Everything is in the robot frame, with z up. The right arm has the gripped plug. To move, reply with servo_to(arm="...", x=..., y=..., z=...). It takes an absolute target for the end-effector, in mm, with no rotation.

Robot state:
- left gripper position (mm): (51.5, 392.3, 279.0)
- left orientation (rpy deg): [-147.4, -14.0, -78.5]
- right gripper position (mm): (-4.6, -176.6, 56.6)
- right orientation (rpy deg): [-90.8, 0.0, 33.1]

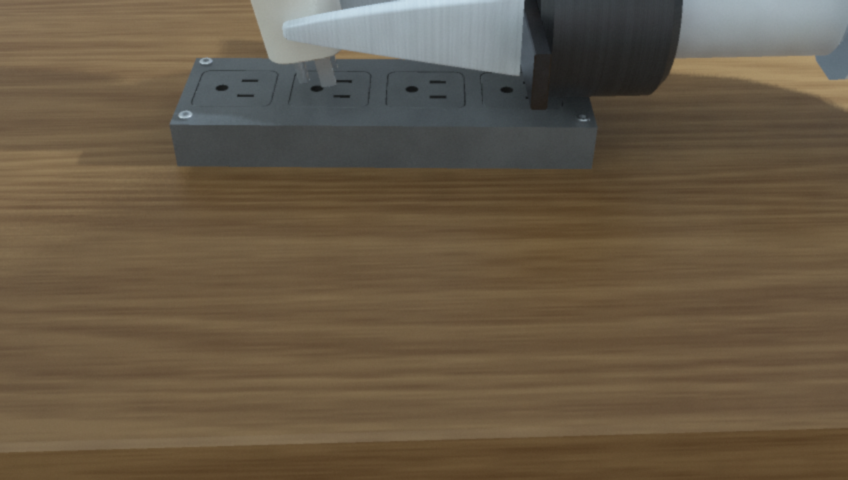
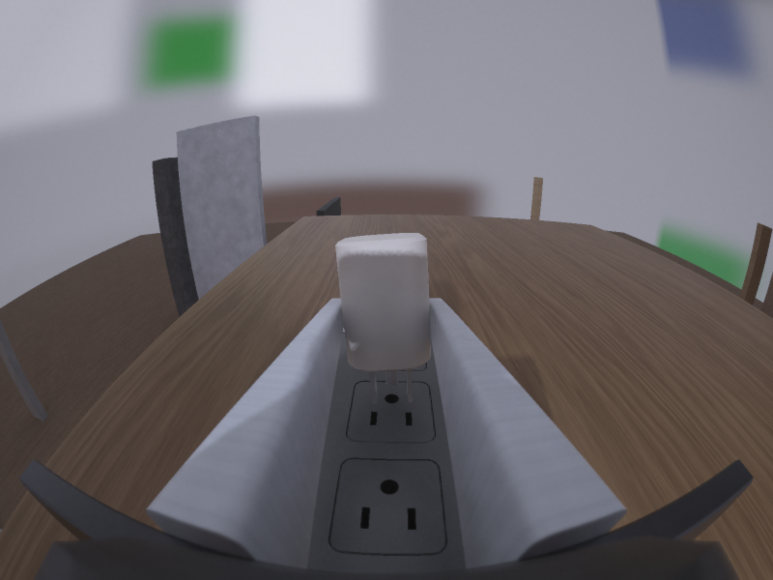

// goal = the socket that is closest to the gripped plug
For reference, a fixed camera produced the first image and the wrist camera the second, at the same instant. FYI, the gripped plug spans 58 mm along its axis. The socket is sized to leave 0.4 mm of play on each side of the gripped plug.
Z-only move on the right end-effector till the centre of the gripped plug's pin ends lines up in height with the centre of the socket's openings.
servo_to(arm="right", x=-4.6, y=-176.6, z=52.3)
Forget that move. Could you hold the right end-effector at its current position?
servo_to(arm="right", x=-4.6, y=-176.6, z=56.6)
